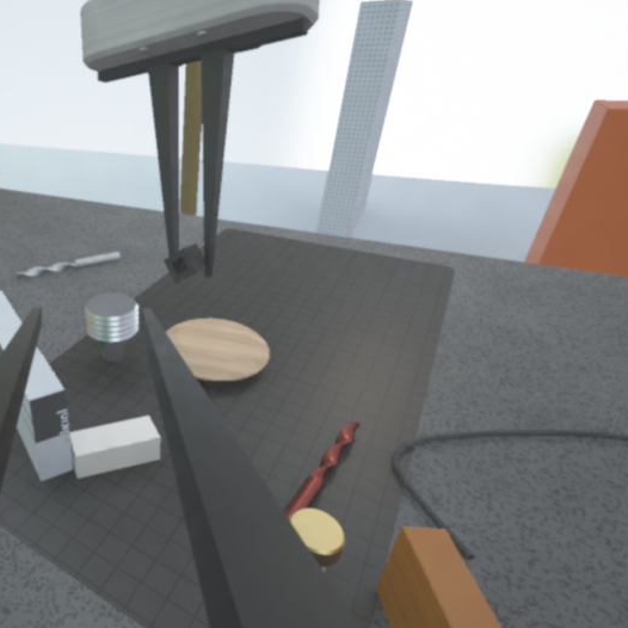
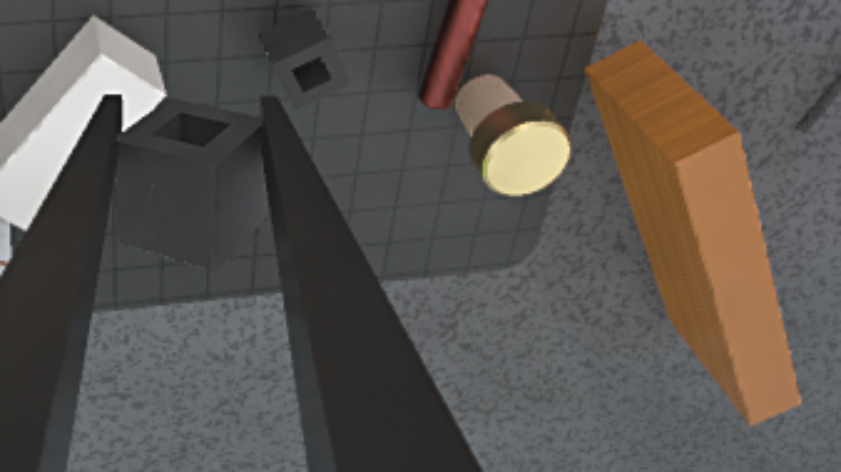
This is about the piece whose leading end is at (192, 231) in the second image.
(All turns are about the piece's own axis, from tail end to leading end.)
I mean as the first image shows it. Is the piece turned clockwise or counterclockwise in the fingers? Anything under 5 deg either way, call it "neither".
Counterclockwise
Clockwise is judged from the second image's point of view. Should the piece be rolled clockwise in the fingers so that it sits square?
No
